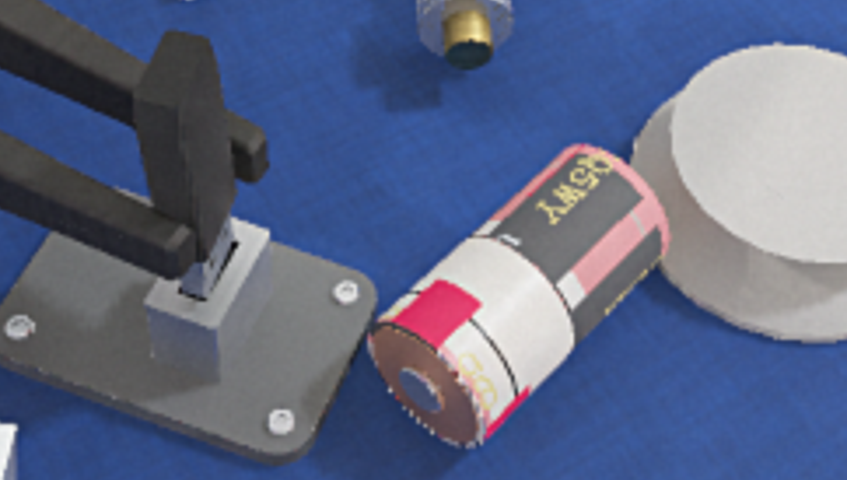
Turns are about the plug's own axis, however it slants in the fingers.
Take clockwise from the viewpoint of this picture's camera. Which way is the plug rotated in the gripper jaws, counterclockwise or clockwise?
counterclockwise
